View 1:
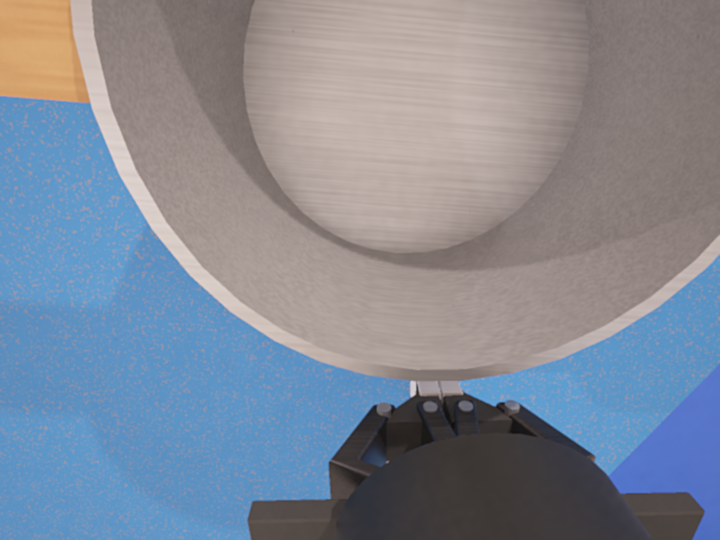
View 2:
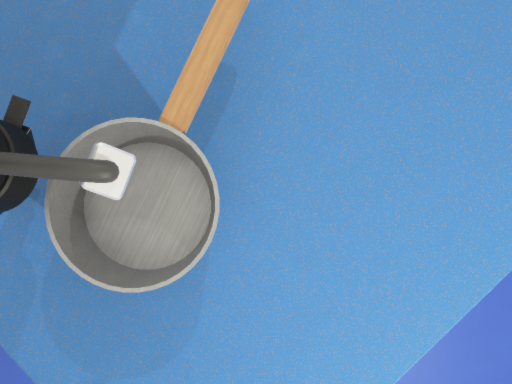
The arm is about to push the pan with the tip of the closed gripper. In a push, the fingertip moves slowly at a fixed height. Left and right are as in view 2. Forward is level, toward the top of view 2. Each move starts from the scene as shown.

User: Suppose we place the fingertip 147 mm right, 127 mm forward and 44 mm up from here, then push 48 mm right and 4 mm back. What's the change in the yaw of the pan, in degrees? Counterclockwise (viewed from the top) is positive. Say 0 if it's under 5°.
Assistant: -13

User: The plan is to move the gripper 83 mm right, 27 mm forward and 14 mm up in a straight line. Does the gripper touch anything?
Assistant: Yes.

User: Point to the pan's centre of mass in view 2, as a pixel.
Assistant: (146, 196)

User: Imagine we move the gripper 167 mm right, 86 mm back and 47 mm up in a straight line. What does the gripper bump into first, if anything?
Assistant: The pan

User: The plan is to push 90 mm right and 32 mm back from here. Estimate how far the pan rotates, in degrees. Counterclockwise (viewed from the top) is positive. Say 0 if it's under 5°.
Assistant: 7

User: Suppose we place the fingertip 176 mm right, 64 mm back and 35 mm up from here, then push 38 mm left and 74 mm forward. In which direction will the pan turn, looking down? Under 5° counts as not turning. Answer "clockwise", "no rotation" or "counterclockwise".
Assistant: counterclockwise

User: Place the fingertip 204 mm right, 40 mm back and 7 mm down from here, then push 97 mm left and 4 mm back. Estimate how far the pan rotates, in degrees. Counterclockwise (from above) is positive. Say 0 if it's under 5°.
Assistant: -26

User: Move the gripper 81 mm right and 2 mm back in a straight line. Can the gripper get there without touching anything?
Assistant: No.
